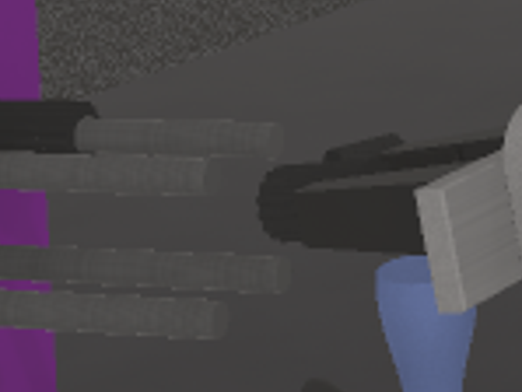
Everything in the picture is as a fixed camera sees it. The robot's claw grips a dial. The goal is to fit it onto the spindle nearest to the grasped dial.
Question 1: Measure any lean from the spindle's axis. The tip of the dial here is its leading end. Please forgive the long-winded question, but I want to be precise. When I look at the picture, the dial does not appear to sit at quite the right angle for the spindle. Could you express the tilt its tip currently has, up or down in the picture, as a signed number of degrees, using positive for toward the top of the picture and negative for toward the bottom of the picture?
-5°
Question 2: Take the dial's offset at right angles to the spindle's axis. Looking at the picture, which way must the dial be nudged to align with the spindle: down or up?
Up
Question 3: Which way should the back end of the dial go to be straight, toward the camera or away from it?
Away from the camera, by 16°.
